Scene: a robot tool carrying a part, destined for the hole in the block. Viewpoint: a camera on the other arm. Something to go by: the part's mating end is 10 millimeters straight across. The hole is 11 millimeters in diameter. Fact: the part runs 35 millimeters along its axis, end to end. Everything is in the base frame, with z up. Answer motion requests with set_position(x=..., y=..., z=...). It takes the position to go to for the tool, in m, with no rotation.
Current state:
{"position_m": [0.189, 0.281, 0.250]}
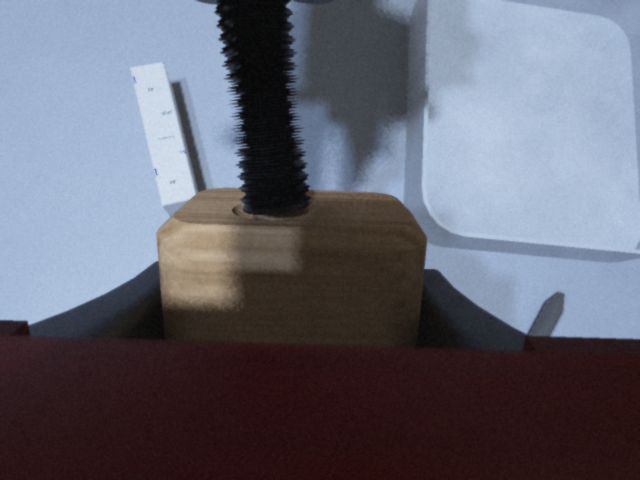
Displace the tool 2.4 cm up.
set_position(x=0.189, y=0.281, z=0.274)
